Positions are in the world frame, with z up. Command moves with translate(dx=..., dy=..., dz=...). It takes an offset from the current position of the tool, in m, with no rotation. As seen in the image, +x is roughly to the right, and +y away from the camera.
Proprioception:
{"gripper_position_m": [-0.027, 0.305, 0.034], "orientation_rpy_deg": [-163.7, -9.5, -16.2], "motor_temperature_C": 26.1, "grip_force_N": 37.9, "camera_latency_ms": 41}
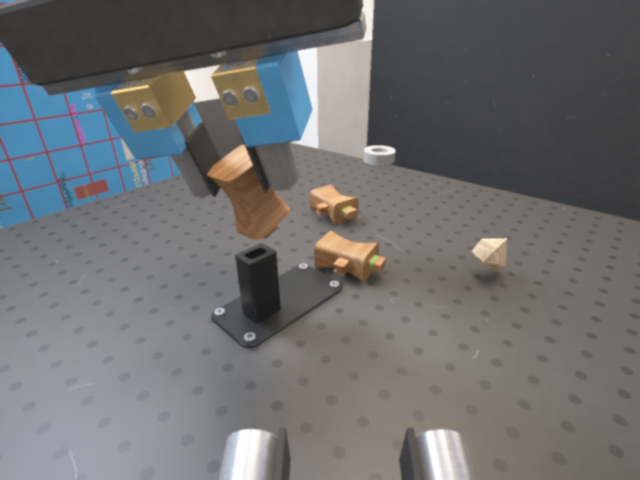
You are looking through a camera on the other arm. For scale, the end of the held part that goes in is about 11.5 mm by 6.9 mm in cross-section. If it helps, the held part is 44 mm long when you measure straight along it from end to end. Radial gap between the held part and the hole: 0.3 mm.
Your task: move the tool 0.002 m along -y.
translate(dx=0.000, dy=-0.002, dz=0.000)
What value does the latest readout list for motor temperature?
26.1 C
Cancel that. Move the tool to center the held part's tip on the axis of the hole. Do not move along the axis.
translate(dx=-0.007, dy=-0.006, dz=0.000)
